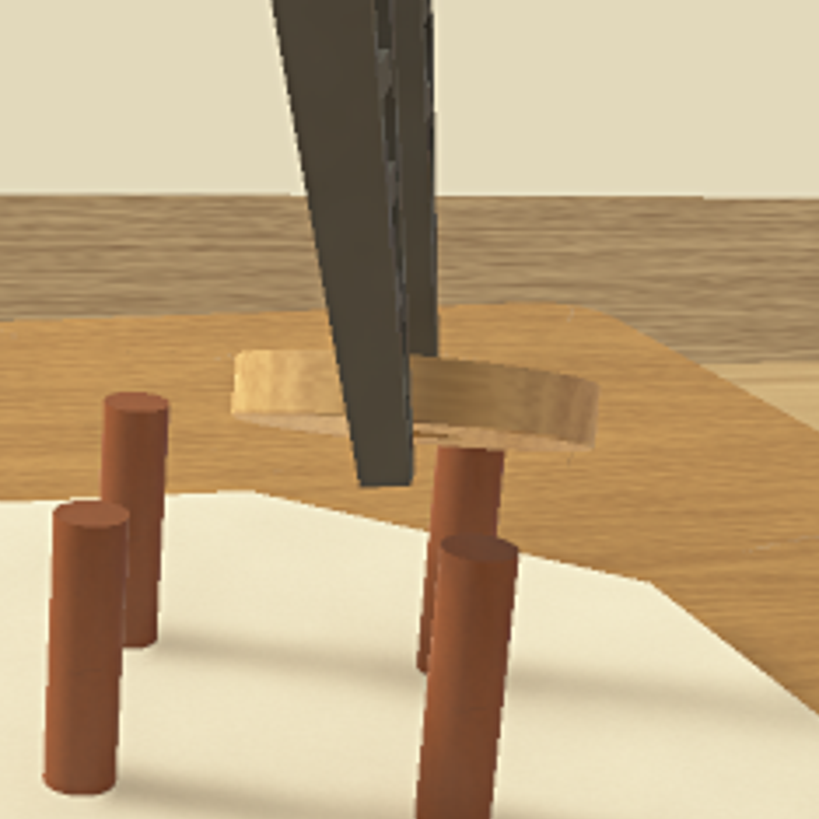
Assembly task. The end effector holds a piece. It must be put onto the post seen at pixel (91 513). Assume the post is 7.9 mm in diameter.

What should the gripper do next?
Tilt the piece's tail end 21° towards the camera, pivoting on its lower end. Move the piece 31.4 mm left and 3.4 mm away from the camera. Then guide it straight on.
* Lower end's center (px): (410, 433)
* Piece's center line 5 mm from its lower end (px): (415, 383)
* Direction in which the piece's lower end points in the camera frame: [-0.10, 0.99, -0.04]
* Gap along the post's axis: 12.0 mm
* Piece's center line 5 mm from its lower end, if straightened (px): (415, 385)
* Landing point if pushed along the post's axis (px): (400, 546)
